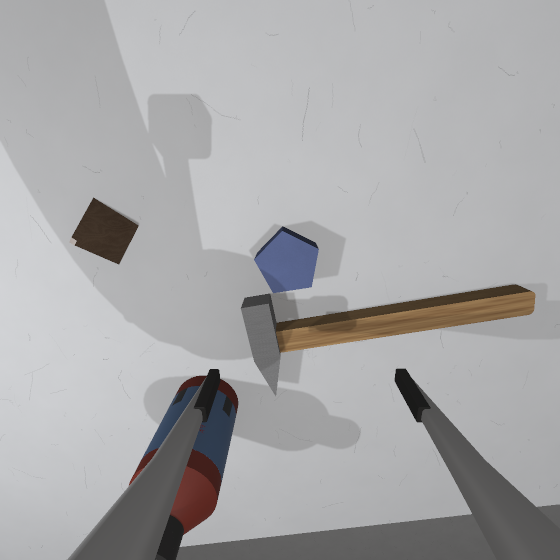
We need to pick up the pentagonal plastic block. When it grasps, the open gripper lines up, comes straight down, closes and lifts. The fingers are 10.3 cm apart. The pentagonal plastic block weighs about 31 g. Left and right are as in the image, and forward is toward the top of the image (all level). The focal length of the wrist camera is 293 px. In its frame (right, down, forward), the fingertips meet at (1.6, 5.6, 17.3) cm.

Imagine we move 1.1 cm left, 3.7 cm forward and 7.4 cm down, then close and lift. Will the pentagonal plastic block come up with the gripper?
Yes

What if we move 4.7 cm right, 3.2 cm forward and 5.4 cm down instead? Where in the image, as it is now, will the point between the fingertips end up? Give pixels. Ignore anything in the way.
(367, 292)

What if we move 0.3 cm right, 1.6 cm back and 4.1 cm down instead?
(306, 359)
